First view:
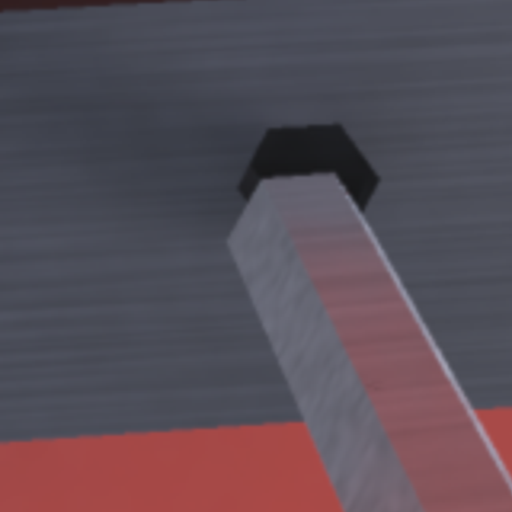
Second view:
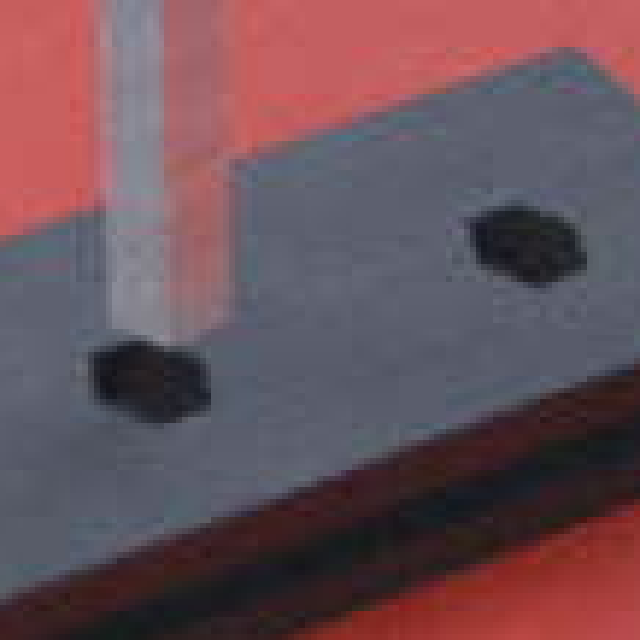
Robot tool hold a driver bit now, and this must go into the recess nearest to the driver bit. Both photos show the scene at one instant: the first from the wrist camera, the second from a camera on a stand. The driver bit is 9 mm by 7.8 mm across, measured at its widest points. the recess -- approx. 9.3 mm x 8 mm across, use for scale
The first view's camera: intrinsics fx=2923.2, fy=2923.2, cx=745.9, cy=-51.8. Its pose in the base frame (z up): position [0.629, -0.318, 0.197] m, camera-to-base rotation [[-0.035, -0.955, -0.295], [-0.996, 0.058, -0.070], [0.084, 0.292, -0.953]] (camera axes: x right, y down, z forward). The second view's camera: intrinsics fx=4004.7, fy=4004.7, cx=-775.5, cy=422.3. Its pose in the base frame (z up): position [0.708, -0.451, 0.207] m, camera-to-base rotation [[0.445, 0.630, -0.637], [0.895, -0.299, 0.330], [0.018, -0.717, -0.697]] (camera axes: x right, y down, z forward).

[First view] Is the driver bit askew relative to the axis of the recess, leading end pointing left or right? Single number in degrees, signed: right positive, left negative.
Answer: -13
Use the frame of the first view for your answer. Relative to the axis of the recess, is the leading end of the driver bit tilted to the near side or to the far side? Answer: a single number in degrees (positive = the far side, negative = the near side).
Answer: 3
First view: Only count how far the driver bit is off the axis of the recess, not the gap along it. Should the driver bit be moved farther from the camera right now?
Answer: No
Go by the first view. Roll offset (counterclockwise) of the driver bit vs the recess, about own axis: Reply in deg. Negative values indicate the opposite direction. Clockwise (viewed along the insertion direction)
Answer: -4
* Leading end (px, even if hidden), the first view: (297, 231)
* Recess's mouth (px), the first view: (308, 183)
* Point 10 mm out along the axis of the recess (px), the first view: (299, 243)
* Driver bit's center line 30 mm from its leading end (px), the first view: (396, 431)
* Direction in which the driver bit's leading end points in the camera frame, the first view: [-0.32, -0.27, 0.91]
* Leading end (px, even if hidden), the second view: (167, 302)
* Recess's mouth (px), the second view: (150, 380)
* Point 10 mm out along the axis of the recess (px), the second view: (177, 272)
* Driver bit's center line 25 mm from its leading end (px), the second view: (162, 46)
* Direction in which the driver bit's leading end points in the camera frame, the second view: [0.19, 0.62, 0.76]
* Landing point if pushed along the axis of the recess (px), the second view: (150, 374)
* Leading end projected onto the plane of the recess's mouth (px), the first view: (303, 192)
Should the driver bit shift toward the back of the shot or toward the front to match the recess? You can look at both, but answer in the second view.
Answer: Toward the front
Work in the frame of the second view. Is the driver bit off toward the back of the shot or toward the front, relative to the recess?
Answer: Toward the back
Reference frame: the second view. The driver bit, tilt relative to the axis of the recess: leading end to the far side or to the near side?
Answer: Far side
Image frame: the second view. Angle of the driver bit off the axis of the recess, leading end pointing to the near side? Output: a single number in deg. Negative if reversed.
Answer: -10
